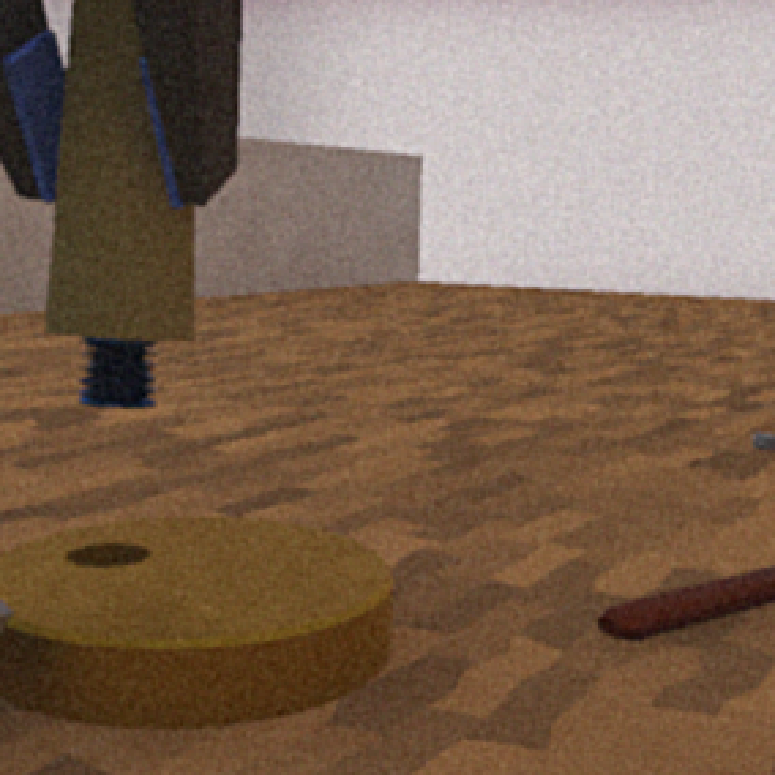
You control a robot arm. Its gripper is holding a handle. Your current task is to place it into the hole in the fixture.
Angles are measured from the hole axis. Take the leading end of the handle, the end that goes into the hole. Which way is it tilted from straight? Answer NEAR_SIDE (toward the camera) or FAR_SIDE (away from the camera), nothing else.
NEAR_SIDE

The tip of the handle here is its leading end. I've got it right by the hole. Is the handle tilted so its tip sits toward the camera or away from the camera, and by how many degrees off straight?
Tip toward the camera, 4°

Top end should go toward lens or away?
toward

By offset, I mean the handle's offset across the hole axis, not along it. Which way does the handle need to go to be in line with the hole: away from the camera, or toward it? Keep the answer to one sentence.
It needs to go toward the camera.

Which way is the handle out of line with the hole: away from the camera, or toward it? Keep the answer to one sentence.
It is out of line away from the camera.

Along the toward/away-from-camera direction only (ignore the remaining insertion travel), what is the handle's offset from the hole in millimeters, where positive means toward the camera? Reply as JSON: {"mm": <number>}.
{"mm": -4.4}

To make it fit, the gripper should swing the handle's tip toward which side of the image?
Right

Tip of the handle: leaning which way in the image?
Left

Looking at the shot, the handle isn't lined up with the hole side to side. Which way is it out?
Right

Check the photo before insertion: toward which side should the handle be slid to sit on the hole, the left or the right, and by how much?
The left, 2.4 mm
